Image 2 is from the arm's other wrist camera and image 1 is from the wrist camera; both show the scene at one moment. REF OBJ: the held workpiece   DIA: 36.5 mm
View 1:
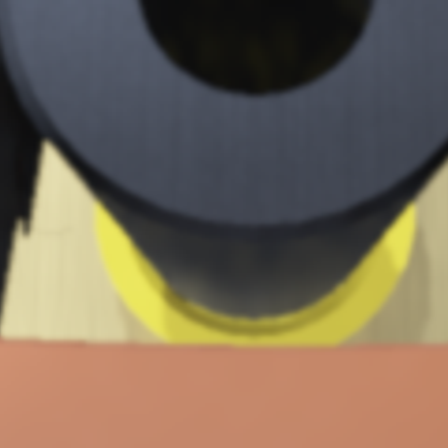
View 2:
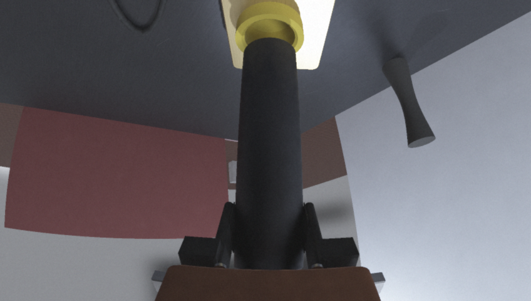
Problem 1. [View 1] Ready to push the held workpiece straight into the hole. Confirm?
Yes. It's lined up and straight, so push it straight in.
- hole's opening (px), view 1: [254, 209]
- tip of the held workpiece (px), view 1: [255, 200]
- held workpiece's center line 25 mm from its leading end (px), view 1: [255, 179]
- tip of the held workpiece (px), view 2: [269, 55]
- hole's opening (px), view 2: [269, 39]
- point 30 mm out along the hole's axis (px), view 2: [269, 71]
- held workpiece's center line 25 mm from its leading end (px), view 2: [269, 84]
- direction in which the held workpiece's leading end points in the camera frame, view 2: [0.01, -0.95, 0.33]
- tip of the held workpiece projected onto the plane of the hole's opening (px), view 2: [269, 39]
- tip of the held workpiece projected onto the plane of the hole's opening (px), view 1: [254, 210]
